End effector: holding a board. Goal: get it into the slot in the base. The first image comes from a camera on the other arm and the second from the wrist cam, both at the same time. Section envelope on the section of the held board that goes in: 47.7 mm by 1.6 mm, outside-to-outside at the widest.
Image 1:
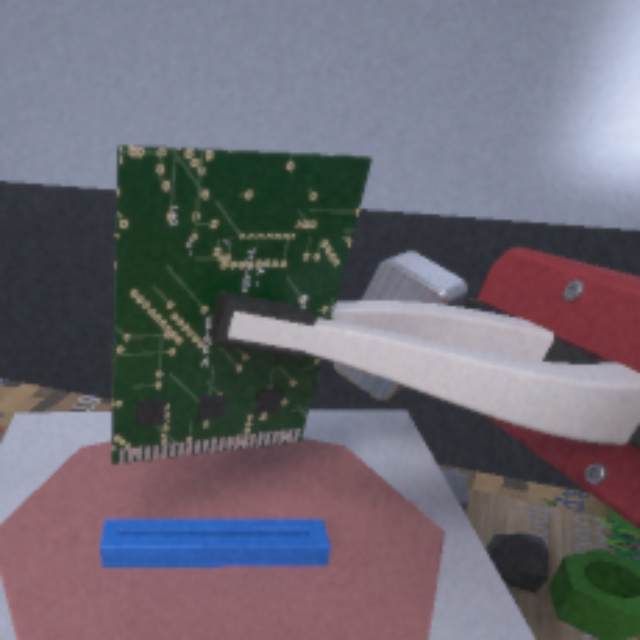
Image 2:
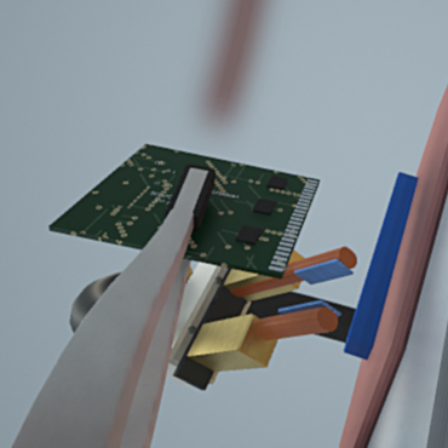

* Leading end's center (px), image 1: [210, 451]
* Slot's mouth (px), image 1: [214, 531]
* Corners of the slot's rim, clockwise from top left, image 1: [120, 529], [308, 528], [309, 534], [119, 534]
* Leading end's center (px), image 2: [303, 222]
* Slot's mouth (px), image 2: [373, 252]
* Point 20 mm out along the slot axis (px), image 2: [310, 232]
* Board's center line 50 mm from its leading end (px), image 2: [141, 188]
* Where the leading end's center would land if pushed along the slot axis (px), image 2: [375, 245]
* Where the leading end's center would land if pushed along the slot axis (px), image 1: [209, 525]

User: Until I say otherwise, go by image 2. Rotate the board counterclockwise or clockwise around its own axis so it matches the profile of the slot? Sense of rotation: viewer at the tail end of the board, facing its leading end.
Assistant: Clockwise

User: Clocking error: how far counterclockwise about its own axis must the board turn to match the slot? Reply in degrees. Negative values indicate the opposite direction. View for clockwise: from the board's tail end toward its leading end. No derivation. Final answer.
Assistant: -20

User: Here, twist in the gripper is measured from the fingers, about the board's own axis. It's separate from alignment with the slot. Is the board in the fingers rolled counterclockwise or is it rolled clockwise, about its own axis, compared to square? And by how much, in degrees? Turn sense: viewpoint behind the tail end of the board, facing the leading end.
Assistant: Counterclockwise, 11°

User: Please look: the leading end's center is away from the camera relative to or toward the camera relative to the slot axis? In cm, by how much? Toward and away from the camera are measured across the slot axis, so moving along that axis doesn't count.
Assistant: Toward, 0.15 cm

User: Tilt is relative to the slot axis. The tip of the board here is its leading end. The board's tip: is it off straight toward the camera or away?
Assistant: Away, by 2°.

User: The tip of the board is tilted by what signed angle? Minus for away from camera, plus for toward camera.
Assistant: -2°

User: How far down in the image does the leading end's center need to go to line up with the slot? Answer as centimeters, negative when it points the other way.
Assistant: 0.23

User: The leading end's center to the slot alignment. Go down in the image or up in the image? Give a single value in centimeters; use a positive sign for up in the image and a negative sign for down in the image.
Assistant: -0.23

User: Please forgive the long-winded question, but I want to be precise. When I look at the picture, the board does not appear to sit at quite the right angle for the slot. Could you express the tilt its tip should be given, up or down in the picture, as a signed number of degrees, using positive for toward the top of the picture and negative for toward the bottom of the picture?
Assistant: -6°

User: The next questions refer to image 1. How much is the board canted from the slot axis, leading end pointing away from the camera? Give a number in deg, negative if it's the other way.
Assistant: 1

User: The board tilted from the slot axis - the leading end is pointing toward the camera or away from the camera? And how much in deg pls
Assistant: Away, 1°
